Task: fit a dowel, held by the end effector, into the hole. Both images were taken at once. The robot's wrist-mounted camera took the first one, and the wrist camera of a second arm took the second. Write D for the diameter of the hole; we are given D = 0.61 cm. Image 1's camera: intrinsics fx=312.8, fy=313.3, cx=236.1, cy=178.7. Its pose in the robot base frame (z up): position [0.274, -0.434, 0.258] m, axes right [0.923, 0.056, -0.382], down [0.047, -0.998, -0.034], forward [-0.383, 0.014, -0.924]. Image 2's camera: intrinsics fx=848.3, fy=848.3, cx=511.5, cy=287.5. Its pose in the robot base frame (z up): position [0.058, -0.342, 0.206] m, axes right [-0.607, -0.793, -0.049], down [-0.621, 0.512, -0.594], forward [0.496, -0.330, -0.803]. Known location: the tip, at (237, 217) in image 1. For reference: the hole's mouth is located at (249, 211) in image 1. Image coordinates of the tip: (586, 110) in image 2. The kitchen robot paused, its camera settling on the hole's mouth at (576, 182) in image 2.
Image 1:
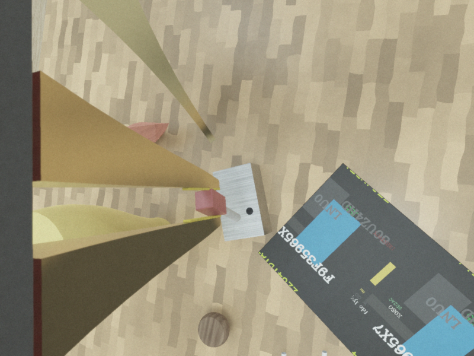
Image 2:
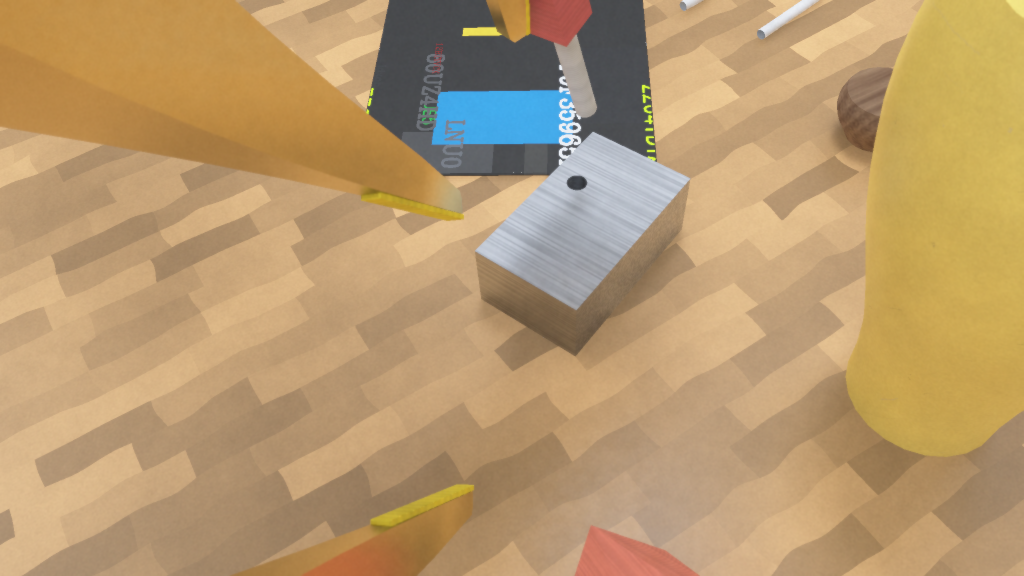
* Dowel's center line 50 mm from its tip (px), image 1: (206, 200)
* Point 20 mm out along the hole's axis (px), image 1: (240, 212)
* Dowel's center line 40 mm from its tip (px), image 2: (554, 4)
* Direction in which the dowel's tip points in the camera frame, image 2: [0.26, 0.43, 0.87]
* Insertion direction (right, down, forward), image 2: [0.05, 0.59, 0.80]
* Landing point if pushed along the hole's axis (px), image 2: (584, 177)
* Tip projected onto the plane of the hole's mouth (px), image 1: (249, 215)
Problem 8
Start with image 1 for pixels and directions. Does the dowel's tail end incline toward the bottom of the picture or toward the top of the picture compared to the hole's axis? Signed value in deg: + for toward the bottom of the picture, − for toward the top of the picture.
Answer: -15
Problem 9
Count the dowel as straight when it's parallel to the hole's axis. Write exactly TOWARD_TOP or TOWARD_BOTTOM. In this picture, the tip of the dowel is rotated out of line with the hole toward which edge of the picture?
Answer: TOWARD_BOTTOM
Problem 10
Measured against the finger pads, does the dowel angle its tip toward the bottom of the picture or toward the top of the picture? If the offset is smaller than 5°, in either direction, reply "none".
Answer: Down
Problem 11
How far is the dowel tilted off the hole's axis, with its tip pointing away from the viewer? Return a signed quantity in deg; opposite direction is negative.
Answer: 4
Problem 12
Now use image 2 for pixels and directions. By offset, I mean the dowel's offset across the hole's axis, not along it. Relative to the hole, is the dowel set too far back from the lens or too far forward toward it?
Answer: Too far back from the lens, 2.4 mm.
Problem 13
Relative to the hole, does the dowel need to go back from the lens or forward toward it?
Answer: Forward toward the lens, 2.4 mm.
